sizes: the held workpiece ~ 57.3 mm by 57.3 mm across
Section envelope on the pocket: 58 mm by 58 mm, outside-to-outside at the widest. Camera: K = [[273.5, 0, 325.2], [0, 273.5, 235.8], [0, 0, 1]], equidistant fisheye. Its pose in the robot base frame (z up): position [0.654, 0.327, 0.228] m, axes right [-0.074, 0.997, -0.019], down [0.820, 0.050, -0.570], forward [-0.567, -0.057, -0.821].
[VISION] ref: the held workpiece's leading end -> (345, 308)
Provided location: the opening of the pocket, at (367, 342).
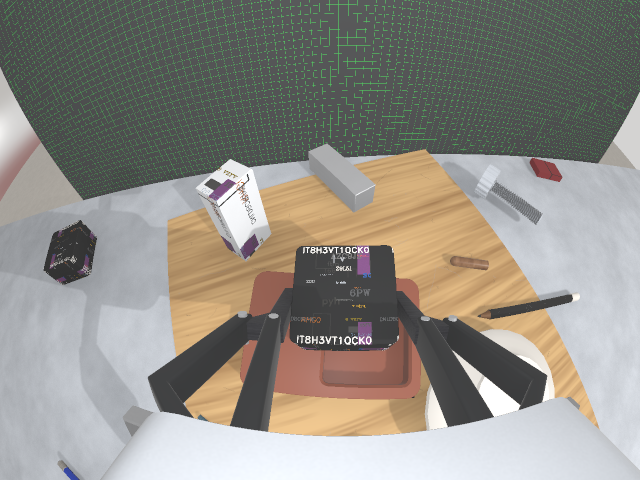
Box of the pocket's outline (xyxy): [321, 300, 408, 384]
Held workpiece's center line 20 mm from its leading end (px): (344, 299)
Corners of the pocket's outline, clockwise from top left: (327, 300), (408, 303), (408, 384), (321, 382)
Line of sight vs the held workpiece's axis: 15°
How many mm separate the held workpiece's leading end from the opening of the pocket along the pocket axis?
Hard to tell when looking along the axis: probably 0 to 13 mm. A look from the side would help.
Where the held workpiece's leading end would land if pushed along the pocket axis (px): (344, 311)
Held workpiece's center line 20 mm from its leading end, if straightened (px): (346, 299)
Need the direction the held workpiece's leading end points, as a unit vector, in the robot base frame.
[-0.09, 0.05, -0.99]
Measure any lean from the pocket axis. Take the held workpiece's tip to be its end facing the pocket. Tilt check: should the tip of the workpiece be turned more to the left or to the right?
left
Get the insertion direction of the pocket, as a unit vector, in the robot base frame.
[-0.09, 0.00, -1.00]
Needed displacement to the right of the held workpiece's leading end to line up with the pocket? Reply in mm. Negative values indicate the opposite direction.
15.3
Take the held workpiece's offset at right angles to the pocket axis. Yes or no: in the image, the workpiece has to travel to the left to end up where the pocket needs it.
No
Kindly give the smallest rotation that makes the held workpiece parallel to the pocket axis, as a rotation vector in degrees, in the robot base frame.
[-3, 0, 0]
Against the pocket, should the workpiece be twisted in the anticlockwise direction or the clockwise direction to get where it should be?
clockwise
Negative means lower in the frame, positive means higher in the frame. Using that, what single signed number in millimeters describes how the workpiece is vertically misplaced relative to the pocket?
+22.6 mm
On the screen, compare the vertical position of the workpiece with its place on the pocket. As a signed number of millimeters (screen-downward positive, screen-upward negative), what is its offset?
-22.6 mm
